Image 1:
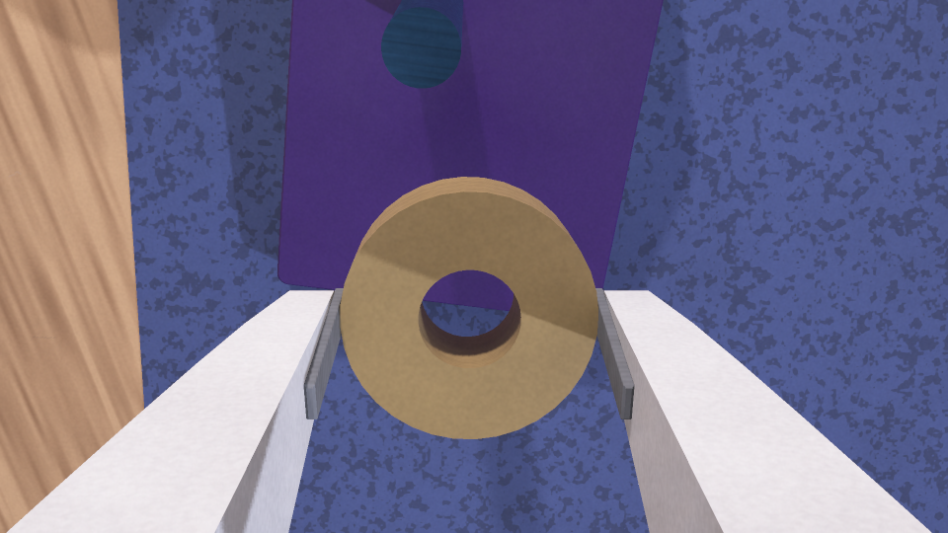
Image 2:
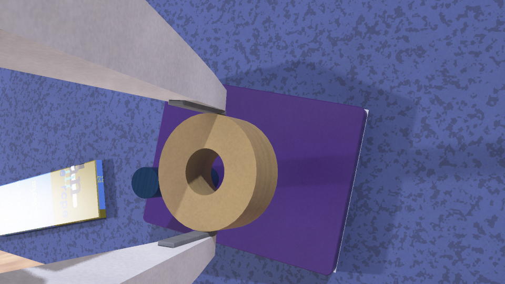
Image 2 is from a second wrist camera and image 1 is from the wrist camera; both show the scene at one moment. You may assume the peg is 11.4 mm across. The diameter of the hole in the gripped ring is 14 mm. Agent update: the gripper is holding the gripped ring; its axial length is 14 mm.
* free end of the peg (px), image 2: (144, 182)
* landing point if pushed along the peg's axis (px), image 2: (236, 172)
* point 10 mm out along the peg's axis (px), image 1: (417, 61)
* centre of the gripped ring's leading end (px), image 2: (229, 172)
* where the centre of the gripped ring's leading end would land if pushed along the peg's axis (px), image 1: (467, 275)

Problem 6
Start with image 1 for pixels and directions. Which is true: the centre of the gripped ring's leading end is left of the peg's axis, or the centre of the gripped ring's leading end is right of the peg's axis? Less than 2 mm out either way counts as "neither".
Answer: right
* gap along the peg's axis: 6.4 mm
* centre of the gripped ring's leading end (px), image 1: (467, 292)
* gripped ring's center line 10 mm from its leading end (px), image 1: (469, 311)

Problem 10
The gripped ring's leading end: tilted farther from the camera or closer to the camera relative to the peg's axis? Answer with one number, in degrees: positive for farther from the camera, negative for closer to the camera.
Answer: +9

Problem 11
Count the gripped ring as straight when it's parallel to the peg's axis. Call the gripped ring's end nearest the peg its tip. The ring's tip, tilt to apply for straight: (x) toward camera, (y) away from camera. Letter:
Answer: x
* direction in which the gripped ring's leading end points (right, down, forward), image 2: [0.49, 0.08, 0.87]
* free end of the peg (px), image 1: (421, 48)
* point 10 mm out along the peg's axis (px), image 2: (128, 183)

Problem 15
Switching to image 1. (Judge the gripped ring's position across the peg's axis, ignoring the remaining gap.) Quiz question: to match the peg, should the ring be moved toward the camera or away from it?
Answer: Toward it

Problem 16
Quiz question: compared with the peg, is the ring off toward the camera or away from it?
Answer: Away from it

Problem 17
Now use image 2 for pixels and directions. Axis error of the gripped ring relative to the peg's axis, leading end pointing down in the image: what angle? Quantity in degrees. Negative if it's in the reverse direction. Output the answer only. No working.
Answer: +3

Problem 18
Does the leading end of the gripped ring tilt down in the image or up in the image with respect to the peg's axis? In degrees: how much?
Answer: 3 deg down
